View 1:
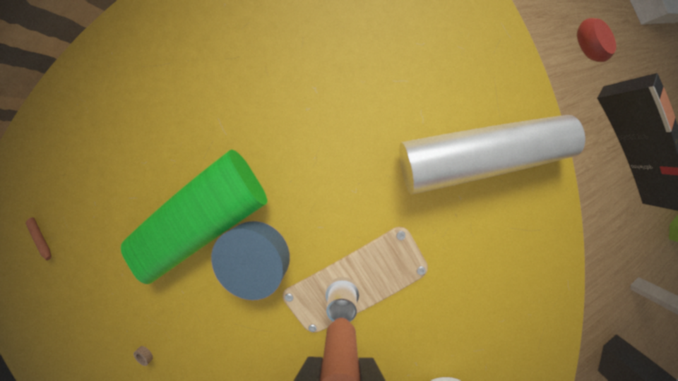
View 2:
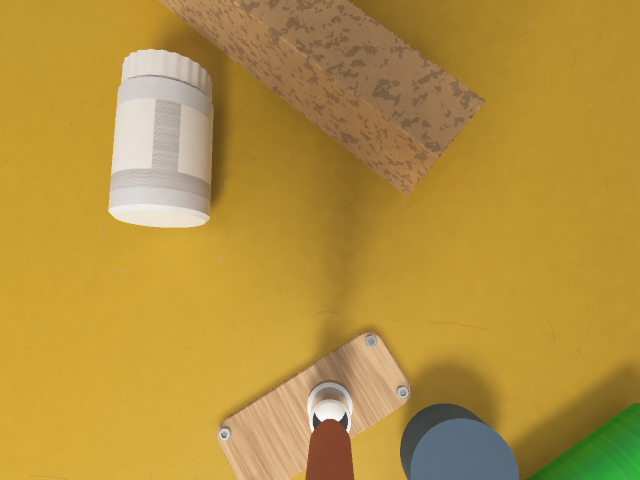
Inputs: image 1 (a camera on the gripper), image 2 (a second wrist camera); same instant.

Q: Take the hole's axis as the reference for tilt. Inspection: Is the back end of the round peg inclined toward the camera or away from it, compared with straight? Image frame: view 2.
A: The back end is inclined 7° away from the camera.
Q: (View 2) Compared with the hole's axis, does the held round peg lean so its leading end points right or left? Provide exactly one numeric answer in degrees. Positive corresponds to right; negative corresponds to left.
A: +1
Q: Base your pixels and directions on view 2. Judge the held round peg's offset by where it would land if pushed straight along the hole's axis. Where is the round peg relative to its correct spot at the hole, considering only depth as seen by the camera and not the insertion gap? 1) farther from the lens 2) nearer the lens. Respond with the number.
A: 2
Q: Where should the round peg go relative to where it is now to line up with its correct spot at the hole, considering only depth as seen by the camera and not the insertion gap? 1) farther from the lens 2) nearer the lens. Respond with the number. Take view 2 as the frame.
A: 1
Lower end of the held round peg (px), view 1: (341, 325)
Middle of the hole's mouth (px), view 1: (341, 311)
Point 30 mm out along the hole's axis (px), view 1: (340, 343)
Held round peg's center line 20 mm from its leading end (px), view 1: (340, 344)
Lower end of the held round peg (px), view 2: (330, 430)
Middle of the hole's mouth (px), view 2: (330, 421)
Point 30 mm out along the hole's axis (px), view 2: (331, 454)
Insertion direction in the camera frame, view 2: [0.02, 0.15, 0.99]
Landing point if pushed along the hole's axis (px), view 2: (330, 418)
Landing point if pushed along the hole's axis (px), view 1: (341, 313)
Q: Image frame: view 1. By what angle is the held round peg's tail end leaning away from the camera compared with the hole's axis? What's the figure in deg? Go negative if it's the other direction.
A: -7
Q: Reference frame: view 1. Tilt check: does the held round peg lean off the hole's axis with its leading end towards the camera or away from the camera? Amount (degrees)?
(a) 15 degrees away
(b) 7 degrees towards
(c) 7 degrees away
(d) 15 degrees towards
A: c
